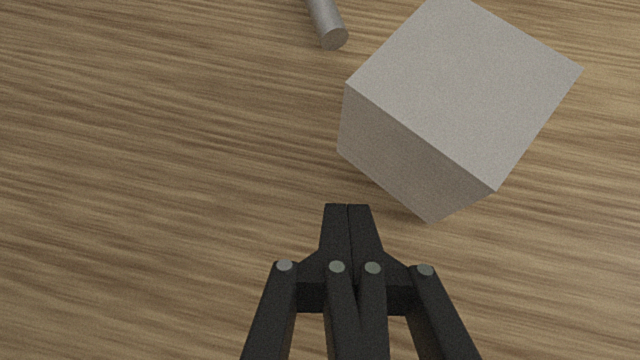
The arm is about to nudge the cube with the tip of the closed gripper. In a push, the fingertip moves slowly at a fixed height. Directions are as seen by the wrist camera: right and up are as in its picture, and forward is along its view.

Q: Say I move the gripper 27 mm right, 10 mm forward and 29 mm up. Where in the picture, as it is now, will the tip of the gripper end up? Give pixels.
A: (406, 148)

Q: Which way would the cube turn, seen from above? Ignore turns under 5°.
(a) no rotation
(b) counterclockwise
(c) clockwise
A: a

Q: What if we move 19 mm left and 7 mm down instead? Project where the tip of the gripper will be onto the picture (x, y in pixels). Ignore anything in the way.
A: (299, 233)

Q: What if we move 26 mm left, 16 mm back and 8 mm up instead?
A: (277, 199)

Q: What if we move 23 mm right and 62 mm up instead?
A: (401, 63)

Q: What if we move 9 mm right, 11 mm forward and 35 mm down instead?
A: (365, 292)

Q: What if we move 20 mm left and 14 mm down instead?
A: (296, 252)
